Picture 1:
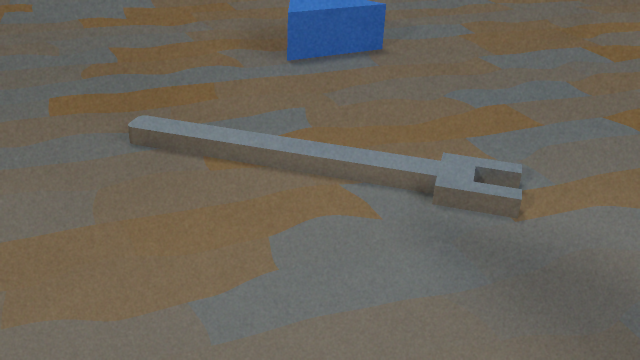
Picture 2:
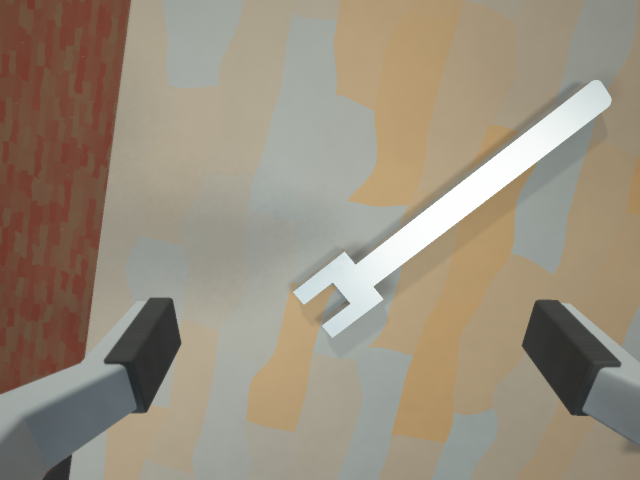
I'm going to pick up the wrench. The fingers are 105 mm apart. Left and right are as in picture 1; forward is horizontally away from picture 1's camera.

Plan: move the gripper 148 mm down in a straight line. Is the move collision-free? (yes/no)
no
